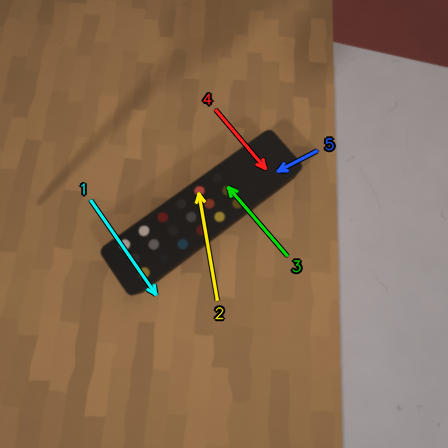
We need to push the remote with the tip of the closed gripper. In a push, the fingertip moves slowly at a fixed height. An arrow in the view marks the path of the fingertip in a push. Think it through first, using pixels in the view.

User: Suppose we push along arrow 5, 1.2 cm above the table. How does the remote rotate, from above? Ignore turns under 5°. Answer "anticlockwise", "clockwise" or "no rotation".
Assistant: Center of mass: (205, 209)
Path: (316, 151) to (278, 170)
The line of the push goes through the center of mass.
That leaves almost no lever to turn it.
Answer: no rotation
